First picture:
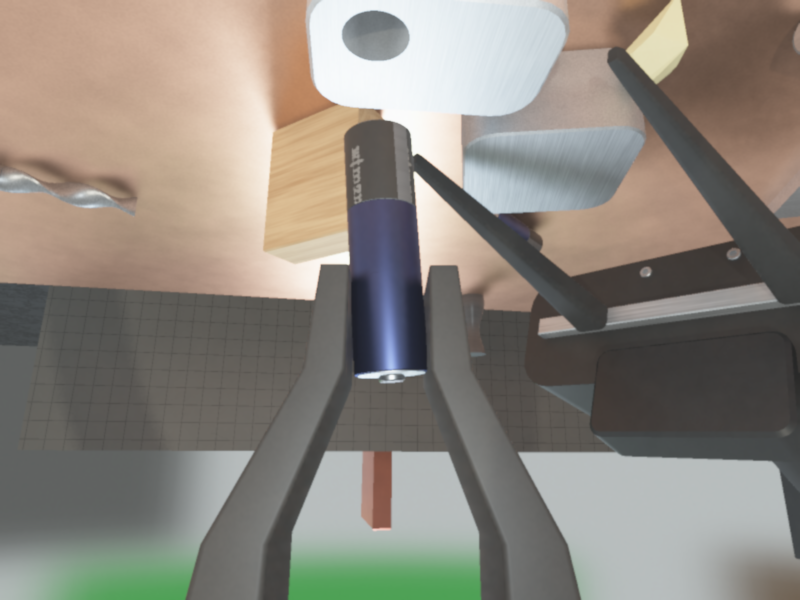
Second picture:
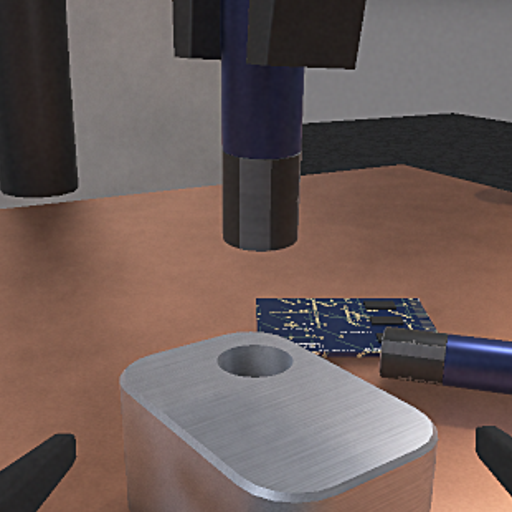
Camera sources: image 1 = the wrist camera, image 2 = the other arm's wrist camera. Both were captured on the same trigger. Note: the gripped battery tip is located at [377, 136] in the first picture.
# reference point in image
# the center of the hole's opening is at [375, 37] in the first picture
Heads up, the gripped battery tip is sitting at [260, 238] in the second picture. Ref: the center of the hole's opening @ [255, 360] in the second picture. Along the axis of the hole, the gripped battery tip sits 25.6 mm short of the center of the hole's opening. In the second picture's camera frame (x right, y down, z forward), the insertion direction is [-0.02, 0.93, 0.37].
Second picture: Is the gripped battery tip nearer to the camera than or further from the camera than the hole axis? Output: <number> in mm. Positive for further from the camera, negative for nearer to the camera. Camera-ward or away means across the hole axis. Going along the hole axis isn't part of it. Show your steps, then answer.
The second picture: leading end at [260, 238], hole at [255, 360]
The first picture: leading end at [377, 136], hole at [375, 37]
Let g be the gap along the axis, d the offset away from the second picture's camera, and s the offset to the right in the second picture
s ≈ 0.9 mm
In the second picture it looks 23.0 mm out along the axis: 0.91 g + 0.42 d = 23.0
In the first picture it looks 0.9 mm across the axis (right is positive): -0.79 d + 0.61 s = 0.9
Solving: g = 25.5 mm, d = -0.4 mm
=> -0.4
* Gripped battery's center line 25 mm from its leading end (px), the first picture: [384, 249]
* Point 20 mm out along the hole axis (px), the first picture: [374, 114]
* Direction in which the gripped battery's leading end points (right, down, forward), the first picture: [-0.06, -0.97, 0.22]
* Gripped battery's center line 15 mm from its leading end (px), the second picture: [261, 160]
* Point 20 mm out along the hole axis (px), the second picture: [255, 266]
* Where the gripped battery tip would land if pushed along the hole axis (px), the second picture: [259, 361]
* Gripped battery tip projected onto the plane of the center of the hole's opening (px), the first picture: [379, 36]
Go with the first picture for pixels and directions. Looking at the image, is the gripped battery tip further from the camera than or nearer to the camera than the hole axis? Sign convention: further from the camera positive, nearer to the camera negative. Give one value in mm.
-0.4
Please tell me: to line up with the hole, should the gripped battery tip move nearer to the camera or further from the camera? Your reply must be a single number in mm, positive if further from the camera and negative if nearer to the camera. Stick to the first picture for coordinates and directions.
0.4
